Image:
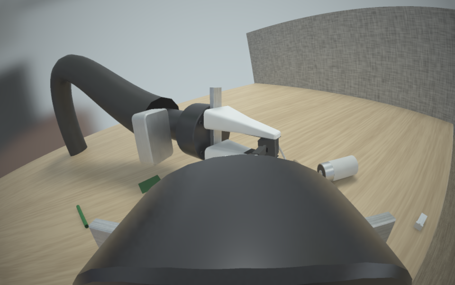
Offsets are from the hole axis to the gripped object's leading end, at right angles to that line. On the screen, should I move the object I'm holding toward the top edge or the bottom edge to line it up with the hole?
bottom
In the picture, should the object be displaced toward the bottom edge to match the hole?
Yes
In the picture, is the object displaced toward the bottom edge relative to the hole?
No
